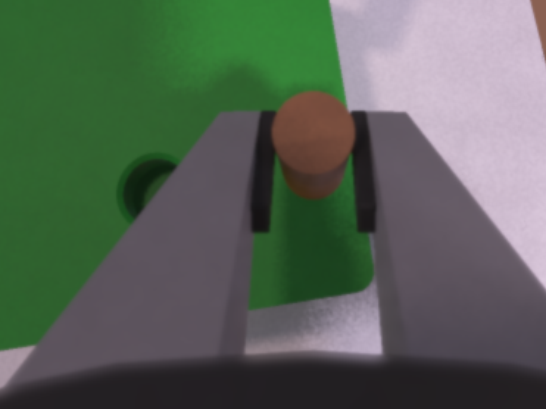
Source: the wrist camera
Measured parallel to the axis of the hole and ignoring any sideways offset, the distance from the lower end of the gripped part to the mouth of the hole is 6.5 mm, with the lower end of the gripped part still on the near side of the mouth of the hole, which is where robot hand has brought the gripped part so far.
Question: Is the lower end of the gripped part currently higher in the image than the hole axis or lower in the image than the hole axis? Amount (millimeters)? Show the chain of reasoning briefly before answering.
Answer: Leading end at (313, 167), hole at (155, 191)
Gap along the axis ≈ 6.5 mm
Pushed straight in, it lands at (313, 172)
Its miss has a component of 19.2 px toward the top of the picture
Scale that way ≈ 6.5 px/mm
Offset = 19.2 / 6.5 = 3.0 mm
Answer: higher, 3.0 mm

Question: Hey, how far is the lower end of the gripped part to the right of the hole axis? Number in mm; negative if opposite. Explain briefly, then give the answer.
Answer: Leading end at (313, 167), hole at (155, 191)
Gap along the axis ≈ 6.5 mm
Pushed straight in, it lands at (313, 172)
Its miss has a component of 157.7 px to the right
Scale that way ≈ 6.35 px/mm
Offset = 157.7 / 6.35 = 24.8 mm
Answer: 24.8
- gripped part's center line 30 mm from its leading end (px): (313, 136)
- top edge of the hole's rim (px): (157, 158)
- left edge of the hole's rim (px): (122, 191)
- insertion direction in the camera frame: [0.00, 0.33, 0.94]
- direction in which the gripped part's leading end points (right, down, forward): [0.00, 0.33, 0.94]
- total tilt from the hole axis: 0°
